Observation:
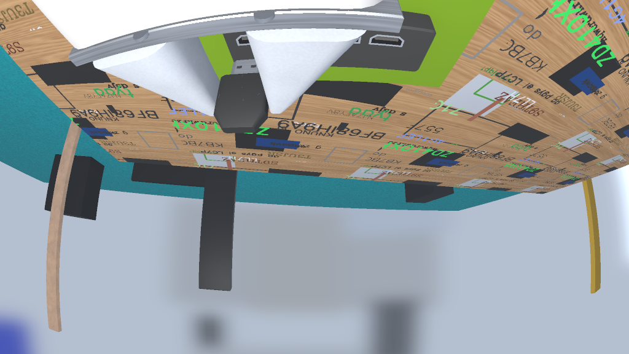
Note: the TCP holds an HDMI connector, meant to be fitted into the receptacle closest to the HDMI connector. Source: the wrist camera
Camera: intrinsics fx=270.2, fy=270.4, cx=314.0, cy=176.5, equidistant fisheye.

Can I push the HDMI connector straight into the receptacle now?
Yes. It's lined up and straight, so push it straight in.
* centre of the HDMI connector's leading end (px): x=248, y=62
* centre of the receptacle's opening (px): x=253, y=39
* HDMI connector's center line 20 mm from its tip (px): x=242, y=101
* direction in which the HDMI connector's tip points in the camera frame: [0.01, -0.96, 0.28]
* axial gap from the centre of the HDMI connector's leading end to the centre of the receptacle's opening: 14.5 mm
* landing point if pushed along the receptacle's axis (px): x=253, y=39
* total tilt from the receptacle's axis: 0°
